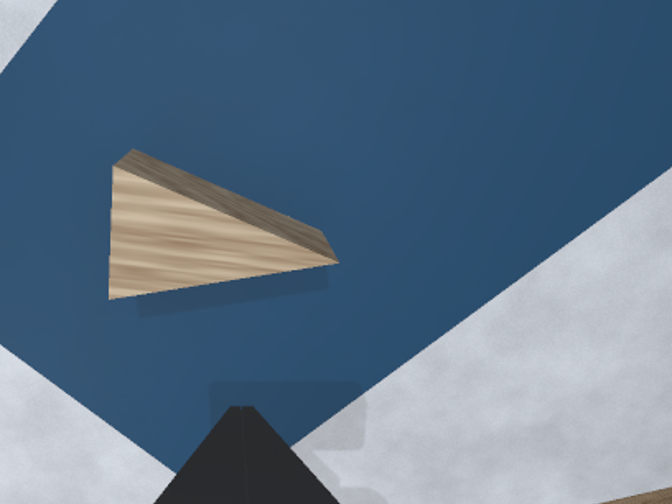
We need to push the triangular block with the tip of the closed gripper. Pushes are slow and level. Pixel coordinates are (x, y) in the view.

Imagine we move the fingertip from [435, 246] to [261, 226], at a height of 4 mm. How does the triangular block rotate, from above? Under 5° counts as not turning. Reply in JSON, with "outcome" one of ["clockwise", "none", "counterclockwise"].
{"outcome": "none"}
